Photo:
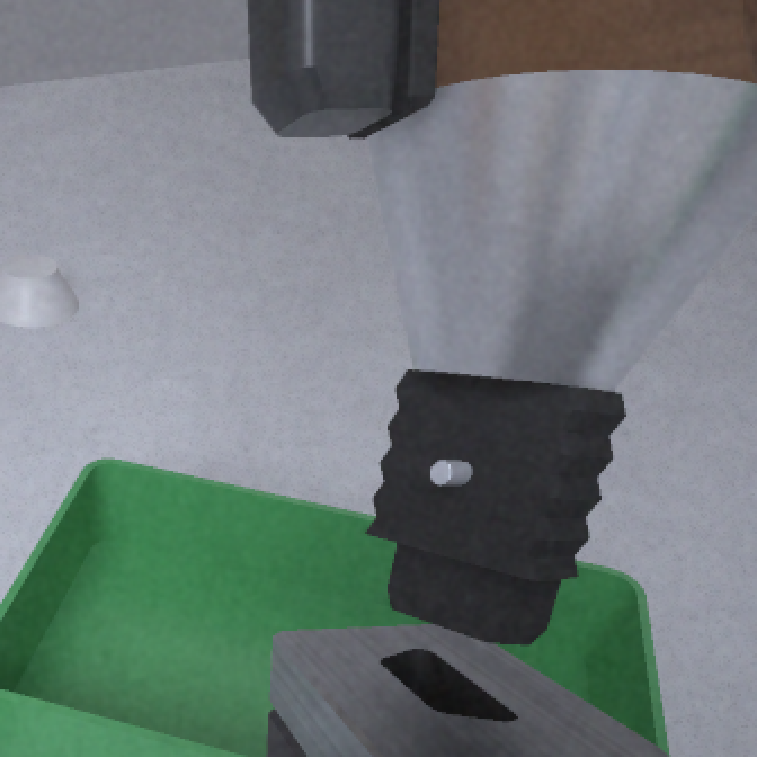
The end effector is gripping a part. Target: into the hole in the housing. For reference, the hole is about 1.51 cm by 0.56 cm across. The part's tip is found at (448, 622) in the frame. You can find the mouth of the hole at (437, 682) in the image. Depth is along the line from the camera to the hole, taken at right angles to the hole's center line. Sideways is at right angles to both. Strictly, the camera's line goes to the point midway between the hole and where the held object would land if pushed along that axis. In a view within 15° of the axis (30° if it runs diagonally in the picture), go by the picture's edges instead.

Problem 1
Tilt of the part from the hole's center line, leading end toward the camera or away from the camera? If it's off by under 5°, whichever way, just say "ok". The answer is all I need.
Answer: ok
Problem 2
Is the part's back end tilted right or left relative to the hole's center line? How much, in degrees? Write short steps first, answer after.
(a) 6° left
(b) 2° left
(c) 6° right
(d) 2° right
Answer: Leading end at (448, 622)
30 mm back along its center line: (555, 190)
If it were straight, that would be at (505, 186)
The difference has a component of 52.7 px right
At about 16.63 px/mm, that's 52.7 / 16.63 = 3.2 mm
Its back end leans asin(3.2 / 30) = 6° that way, so its leading end points left
So: c
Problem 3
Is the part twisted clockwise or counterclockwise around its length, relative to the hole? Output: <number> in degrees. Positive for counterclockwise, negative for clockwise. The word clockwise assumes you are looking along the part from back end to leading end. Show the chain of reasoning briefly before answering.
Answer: Across its leading end, its midline runs from (387, 601) to (517, 646)
Matched to the hole, that would run from (416, 601) to (486, 647)
So it's rolled about 31° counterclockwise
So: 31
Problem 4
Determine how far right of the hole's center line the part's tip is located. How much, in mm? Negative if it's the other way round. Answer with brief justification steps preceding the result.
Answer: Leading end at (448, 622), hole at (437, 682)
Gap along the axis ≈ 4.4 mm
Pushed straight in, it lands at (441, 675)
Its miss has a component of 3.4 px right
Scale that way ≈ 13.46 px/mm
Offset = 3.4 / 13.46 = 0.3 mm
So: 0.3
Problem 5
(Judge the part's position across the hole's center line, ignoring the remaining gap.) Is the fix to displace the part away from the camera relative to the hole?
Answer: No
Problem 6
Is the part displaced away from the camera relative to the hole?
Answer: Yes
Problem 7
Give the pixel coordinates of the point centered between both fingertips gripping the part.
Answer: (529, 121)
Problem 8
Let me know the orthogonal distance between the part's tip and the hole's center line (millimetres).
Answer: 1.7
